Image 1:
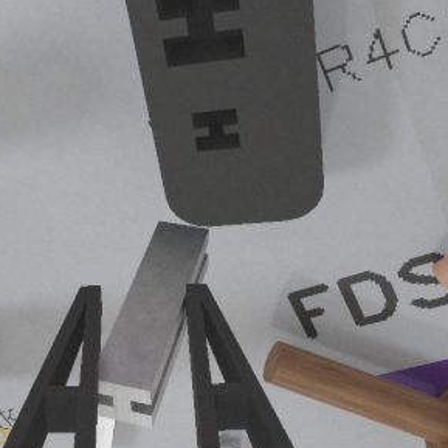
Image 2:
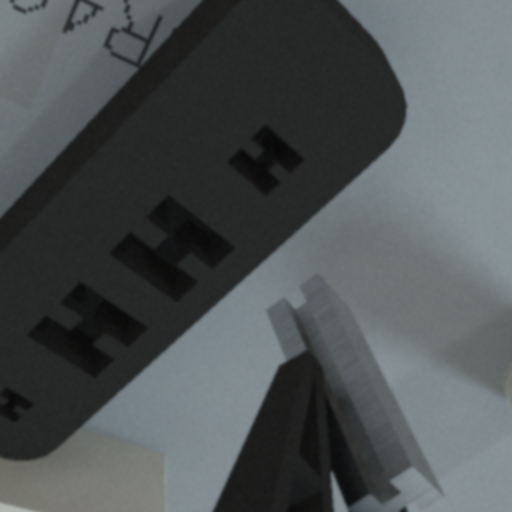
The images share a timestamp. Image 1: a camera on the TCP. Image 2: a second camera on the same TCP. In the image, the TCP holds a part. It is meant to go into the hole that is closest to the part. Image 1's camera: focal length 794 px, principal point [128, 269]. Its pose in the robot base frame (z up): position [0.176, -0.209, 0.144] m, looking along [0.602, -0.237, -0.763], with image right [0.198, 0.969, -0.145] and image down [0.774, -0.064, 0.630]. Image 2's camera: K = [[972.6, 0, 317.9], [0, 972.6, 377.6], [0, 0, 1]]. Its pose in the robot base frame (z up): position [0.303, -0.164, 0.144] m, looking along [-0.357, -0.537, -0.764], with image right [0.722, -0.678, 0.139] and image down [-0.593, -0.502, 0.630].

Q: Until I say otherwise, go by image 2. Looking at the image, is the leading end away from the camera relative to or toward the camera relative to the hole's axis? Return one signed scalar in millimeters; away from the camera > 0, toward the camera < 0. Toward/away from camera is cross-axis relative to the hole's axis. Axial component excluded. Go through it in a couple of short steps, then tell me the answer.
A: Image 2: leading end at [308, 309], hole at [265, 161]
Image 1: leading end at [183, 243], hole at [216, 130]
Let g be the gap along the axis, d the offset away from image 2's camera, and s the offset to the right in image 2
s ≈ 1.5 mm
In image 2 it looks 21.2 mm out along the axis: 0.46 g + 0.89 d - 0.01 s = 21.2
In image 1 it looks 20.3 mm out along the axis: 0.49 g - 0.3 d + 0.82 s = 20.3
Solving: g = 40.6 mm, d = 2.8 mm
So: +2.8
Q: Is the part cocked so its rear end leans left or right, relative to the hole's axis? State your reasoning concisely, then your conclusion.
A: Leading end at [308, 309]
30 mm back along its center line: [379, 464]
If it were straight, that would be at [341, 455]
The difference has a component of 35.7 px right
At about 8.38 px/mm, that's 35.7 / 8.38 = 4.3 mm
Its rear end leans asin(4.3 / 30) = 8° that way, so its leading end points left
So: Right
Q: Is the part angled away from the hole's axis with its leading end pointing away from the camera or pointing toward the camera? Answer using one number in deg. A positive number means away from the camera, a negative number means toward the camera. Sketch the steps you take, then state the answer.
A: If it were straight, the part would be seen about 36° from end-on
It's seen about 43° from end-on
Its rear end leans 43 - 36 = 7° away from the camera, so its leading end points toward the camera
So: -7
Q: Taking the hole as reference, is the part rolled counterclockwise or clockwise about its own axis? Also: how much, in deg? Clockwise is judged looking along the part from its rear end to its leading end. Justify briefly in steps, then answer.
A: Across its leading end, its midline runs from [283, 327] to [334, 291]
Matched to the hole, that would run from [286, 329] to [331, 288]
So it's rolled about 10° clockwise
So: 10° clockwise
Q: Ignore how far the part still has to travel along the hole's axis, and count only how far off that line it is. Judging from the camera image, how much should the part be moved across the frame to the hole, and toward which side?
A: 1.5 mm toward the left
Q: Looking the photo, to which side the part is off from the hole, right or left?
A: Right
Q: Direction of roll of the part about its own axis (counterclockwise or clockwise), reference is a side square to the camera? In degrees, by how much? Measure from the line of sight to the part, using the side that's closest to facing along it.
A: 14° counterclockwise
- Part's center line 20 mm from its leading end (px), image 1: [152, 324]
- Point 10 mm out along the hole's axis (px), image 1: [213, 154]
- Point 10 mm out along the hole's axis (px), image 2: [271, 189]
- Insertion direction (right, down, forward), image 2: [-0.14, -0.63, 0.76]
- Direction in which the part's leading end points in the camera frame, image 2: [-0.29, -0.67, 0.68]
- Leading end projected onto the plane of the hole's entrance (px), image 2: [277, 174]
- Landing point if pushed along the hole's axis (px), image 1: [200, 130]
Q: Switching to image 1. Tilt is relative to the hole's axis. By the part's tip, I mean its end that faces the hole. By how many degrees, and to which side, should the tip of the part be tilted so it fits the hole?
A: 9° to the left
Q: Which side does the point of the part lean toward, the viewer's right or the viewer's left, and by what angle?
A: The viewer's right, 9°
